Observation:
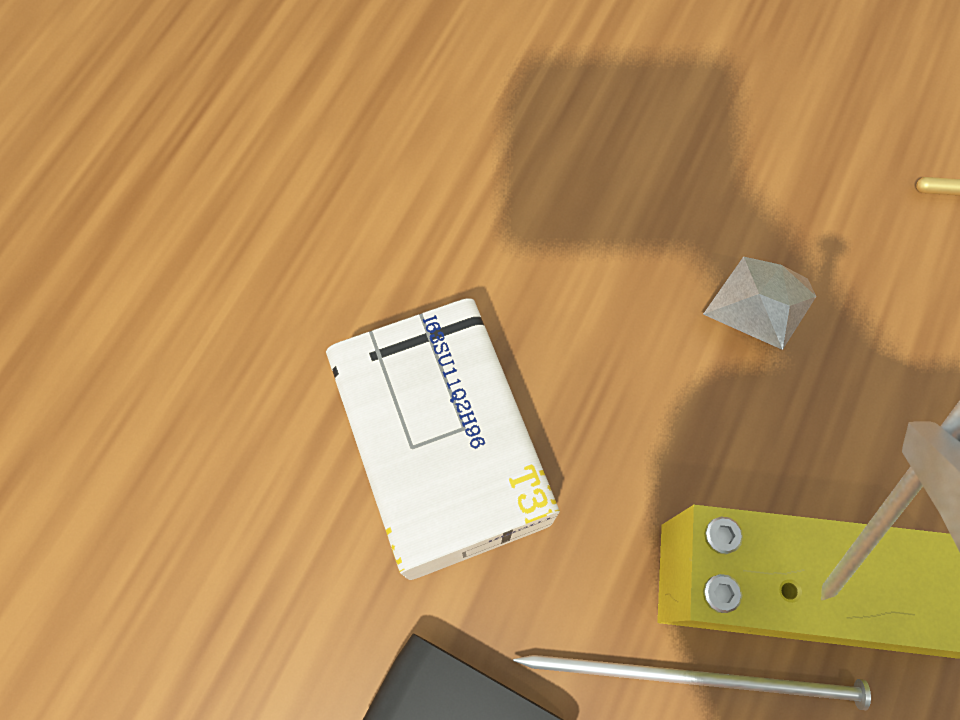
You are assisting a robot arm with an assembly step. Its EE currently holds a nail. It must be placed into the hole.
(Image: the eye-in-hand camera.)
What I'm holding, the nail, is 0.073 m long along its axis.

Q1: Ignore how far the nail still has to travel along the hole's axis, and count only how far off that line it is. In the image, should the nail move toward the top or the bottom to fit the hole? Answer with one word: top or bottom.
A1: top
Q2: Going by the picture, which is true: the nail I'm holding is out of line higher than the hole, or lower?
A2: lower
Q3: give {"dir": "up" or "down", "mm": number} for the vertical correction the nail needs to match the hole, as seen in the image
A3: {"dir": "up", "mm": 2.1}
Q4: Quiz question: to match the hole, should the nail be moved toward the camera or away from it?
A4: Toward it
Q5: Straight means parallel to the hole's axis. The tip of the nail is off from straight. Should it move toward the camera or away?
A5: away
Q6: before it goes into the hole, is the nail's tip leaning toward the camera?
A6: yes
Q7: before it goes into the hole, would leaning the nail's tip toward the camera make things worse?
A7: yes
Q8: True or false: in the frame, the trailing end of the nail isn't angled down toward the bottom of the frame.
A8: True
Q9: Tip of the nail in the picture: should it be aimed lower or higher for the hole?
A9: higher
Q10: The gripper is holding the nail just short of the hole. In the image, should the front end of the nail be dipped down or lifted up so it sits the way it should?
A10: up
